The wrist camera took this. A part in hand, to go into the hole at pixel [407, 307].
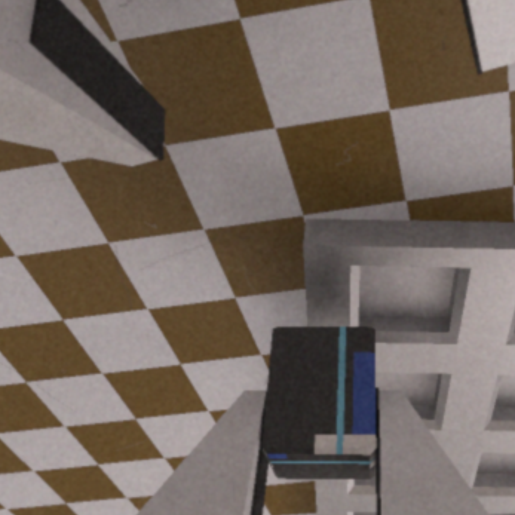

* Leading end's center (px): (326, 345)
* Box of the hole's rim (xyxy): [358, 272, 460, 338]
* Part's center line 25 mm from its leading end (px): (321, 461)
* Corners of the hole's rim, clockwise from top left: (359, 272), (460, 274), (449, 338), (358, 337)
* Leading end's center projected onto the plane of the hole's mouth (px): (328, 315)
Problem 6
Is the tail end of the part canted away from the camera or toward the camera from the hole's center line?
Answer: Away
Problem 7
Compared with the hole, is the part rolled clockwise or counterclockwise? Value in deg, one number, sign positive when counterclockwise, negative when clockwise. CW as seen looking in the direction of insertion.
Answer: 1.4
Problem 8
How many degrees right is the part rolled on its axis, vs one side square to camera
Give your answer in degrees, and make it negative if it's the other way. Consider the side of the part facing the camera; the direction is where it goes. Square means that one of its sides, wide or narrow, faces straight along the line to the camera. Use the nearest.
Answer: -3.7
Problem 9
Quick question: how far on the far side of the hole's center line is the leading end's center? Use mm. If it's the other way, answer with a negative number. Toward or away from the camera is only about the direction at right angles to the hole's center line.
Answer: 2.7
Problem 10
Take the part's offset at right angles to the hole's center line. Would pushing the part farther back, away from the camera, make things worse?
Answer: Yes
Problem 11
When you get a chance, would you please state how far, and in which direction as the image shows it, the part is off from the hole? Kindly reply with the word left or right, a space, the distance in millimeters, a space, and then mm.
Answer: left 18.1 mm
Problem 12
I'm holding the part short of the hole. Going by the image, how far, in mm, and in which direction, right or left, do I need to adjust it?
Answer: 18.1 mm, right
